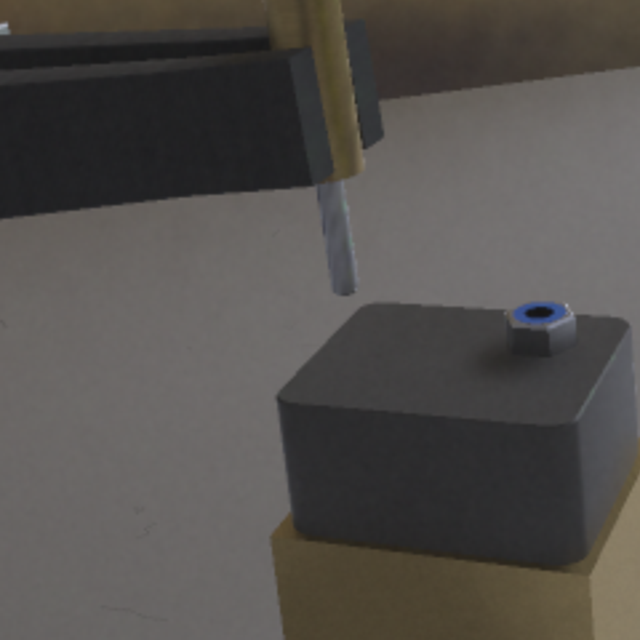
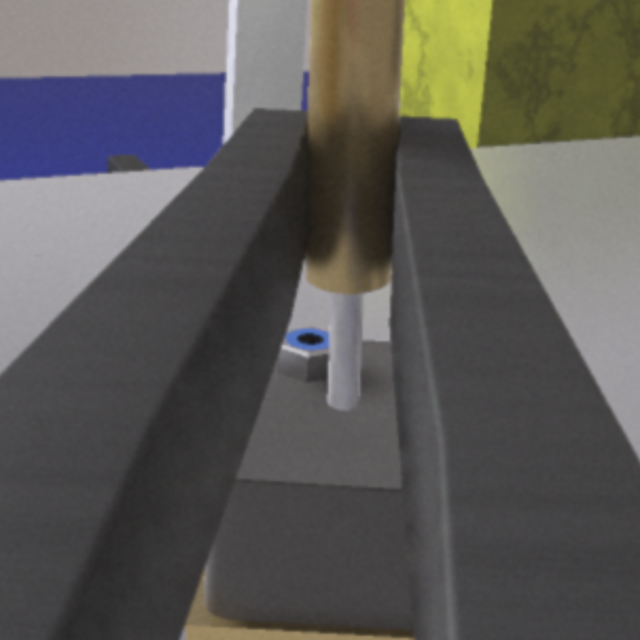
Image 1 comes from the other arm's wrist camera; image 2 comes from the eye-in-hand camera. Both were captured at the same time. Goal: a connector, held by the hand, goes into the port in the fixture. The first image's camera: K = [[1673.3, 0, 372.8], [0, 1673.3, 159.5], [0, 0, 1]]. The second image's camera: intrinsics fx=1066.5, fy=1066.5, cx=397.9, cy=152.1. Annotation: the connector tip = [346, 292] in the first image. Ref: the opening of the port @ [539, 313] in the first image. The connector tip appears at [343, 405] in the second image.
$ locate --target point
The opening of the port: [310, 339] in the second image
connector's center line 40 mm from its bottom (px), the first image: [304, 20]
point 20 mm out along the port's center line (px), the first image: [529, 179]
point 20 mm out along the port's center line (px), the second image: [318, 214]
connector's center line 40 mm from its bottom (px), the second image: [354, 99]
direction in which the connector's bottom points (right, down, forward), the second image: [-0.05, 0.95, 0.31]
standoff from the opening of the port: 3.9 mm
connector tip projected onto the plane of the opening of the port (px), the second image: [341, 433]
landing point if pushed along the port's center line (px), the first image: [349, 317]
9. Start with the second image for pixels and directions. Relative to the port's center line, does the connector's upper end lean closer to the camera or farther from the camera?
closer
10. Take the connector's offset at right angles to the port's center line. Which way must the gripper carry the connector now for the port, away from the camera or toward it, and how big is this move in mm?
Away from the camera, 27.1 mm.
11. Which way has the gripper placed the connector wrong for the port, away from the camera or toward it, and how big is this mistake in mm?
Toward the camera, 27.1 mm.
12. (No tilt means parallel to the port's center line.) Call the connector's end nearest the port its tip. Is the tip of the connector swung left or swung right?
It's swung right.
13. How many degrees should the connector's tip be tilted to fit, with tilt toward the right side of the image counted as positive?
-2°
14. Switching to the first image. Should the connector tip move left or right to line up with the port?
right
